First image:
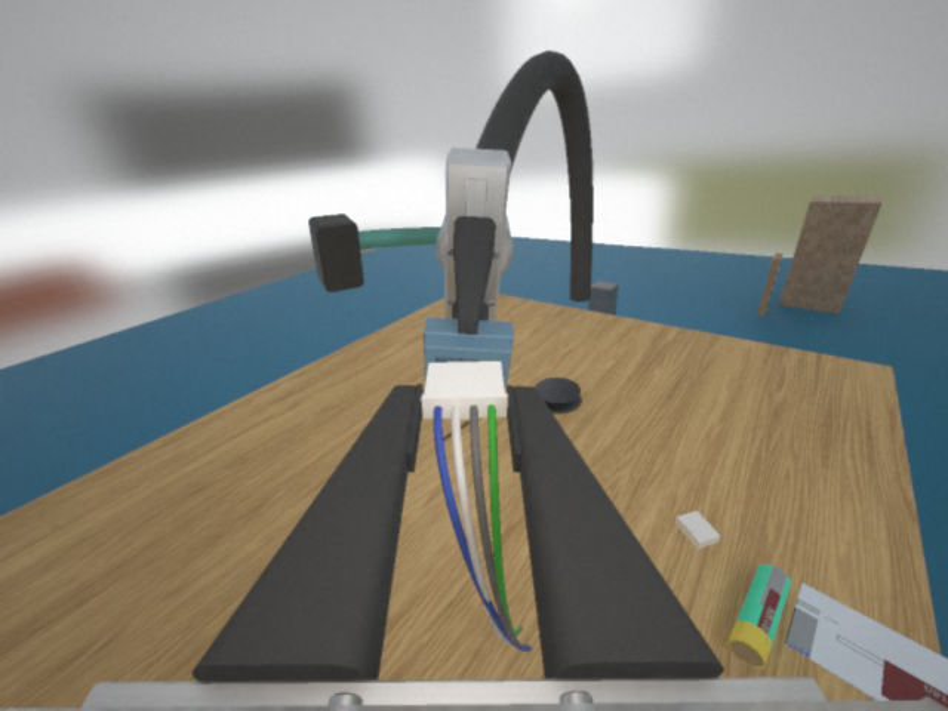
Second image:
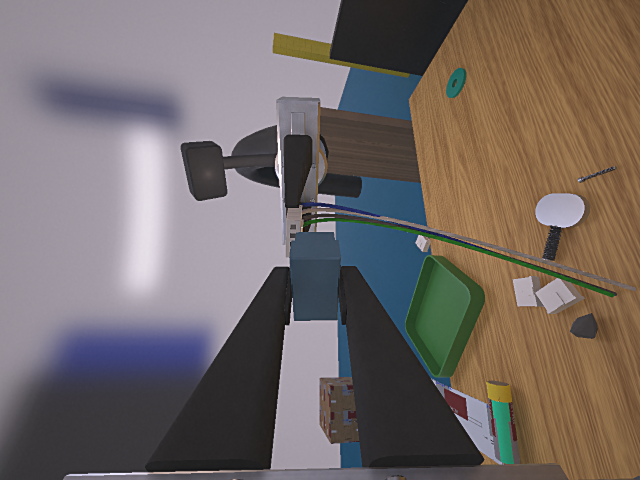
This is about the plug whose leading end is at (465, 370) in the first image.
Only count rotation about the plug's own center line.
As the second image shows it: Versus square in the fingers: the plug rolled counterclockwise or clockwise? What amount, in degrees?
Clockwise, 2 degrees
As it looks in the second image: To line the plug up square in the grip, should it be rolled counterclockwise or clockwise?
Counterclockwise
